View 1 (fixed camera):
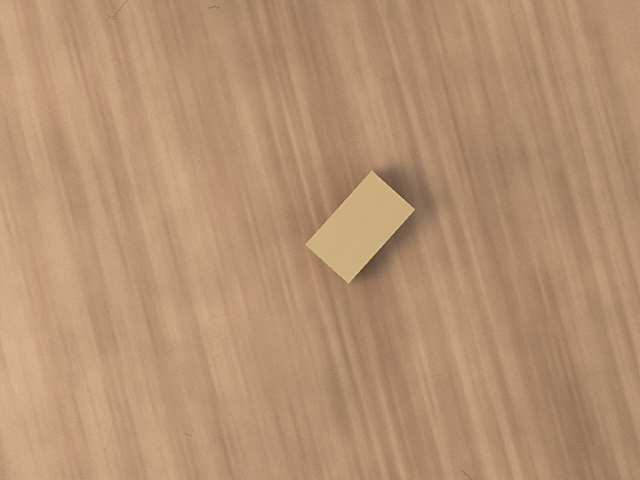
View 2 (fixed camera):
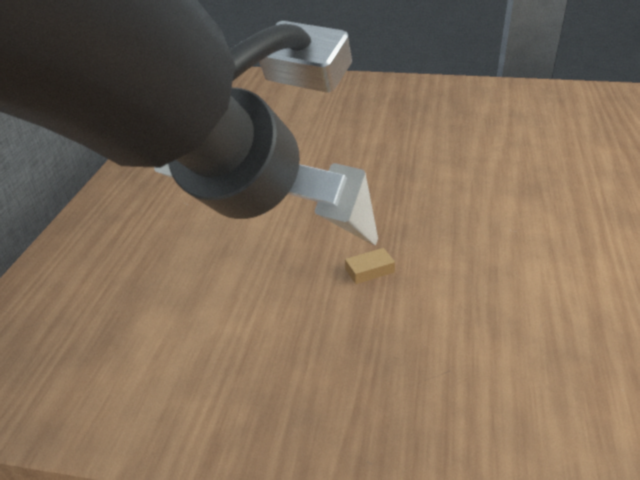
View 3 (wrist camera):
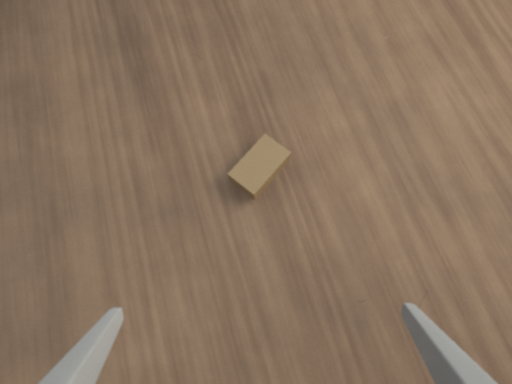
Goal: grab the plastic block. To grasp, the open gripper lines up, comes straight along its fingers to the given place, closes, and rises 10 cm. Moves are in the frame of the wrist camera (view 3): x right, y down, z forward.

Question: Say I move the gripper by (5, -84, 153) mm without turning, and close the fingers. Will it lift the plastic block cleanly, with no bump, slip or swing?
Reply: No

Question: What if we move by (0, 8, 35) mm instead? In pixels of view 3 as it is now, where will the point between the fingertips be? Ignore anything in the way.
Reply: (260, 302)

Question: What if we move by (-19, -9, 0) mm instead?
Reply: (204, 285)

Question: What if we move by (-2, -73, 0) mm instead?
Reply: (255, 91)
